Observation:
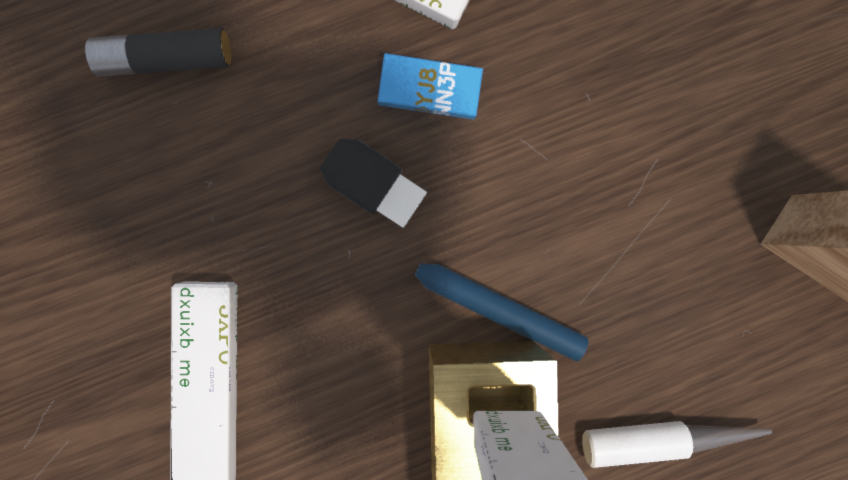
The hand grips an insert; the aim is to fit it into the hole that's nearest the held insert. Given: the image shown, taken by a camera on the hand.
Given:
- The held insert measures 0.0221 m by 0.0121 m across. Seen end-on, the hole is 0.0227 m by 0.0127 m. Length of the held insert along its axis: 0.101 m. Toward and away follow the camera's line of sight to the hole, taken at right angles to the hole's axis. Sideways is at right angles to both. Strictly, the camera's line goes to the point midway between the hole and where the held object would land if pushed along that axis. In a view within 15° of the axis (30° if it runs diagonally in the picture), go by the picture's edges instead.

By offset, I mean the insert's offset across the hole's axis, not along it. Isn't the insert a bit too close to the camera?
No
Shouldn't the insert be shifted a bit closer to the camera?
Yes
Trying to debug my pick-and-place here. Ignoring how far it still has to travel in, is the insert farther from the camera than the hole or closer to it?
Farther
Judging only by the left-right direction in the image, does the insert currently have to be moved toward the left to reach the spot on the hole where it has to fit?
No
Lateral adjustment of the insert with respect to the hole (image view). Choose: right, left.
Right
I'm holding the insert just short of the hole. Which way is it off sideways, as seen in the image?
Left.
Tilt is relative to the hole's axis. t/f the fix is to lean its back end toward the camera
false
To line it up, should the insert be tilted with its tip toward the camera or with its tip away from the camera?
Tilt it 3° with its tip toward the camera.
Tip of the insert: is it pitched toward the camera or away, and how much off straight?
Away, 3°
